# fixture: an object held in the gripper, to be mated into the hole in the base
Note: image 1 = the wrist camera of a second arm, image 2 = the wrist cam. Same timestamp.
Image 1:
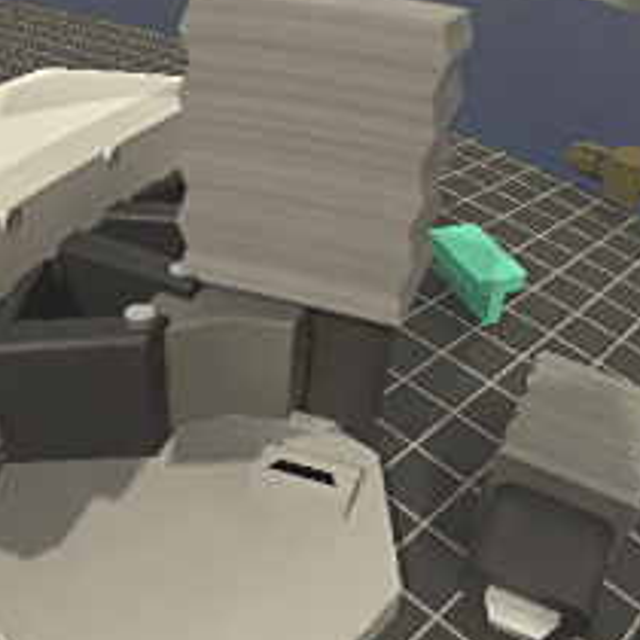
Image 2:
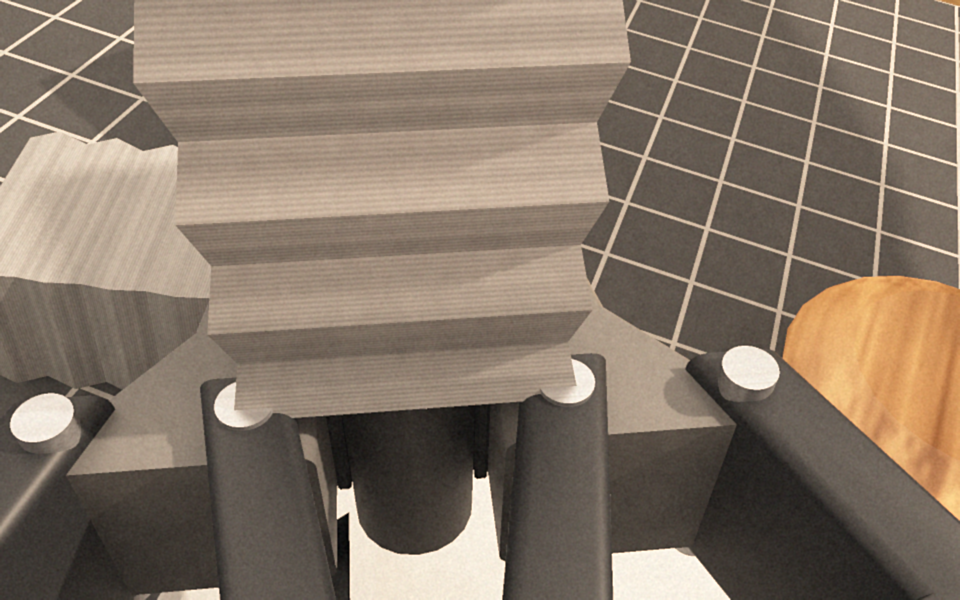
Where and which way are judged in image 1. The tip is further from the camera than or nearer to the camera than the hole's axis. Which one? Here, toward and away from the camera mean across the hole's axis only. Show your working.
Image 1: tip at (296, 423), hole at (303, 471)
Image 2: tip at (412, 464), hole at (336, 568)
Let g be the gap along the axis, d the offset away from image 1's camera, and s the offset to the right in image 1
s ≈ -2.0 mm
In image 1 it looks 9.5 mm out along the axis: 0.66 g + 0.76 d + 0.01 s = 9.5
In image 2 it looks 8.7 mm across the axis (right is positive): -0.95 d - 0.31 s = 8.7
Solving: g = 24.2 mm, d = -8.5 mm
=> nearer
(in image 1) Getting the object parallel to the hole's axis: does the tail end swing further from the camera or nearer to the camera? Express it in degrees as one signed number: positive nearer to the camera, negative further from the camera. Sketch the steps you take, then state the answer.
Tip at (296, 423)
50 mm back along its center line: (319, 187)
If it were straight, that would be at (306, 198)
The difference has a component of 13.9 px further from the camera
At about 2.83 px/mm, that's 13.9 / 2.83 = 4.9 mm
Its tail end leans asin(4.9 / 50) = 6° that way, so its tip points nearer to the camera
=> 6
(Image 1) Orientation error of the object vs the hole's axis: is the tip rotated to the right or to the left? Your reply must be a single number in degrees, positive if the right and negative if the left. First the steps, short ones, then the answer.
Tip at (296, 423)
50 mm back along its center line: (319, 187)
If it were straight, that would be at (306, 198)
The difference has a component of 12.0 px to the right
At about 6.35 px/mm, that's 12.0 / 6.35 = 1.9 mm
Its tail end leans asin(1.9 / 50) = 2° that way, so its tip points to the left
=> -2
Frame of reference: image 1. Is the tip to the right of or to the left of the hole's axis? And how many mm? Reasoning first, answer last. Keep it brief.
Tip at (296, 423), hole at (303, 471)
Gap along the axis ≈ 24.2 mm
Pushed straight in, it lands at (293, 499)
Its miss has a component of 8.9 px to the left
Scale that way ≈ 4.38 px/mm
Offset = 8.9 / 4.38 = 2.0 mm
=> left, 2.0 mm
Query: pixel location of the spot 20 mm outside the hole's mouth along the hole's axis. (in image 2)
(338, 489)
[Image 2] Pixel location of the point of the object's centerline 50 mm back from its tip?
(390, 116)
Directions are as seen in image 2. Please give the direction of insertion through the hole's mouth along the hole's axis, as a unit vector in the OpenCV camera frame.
[-0.12, 0.69, 0.72]
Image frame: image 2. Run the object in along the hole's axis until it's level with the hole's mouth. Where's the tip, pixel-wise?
(399, 562)
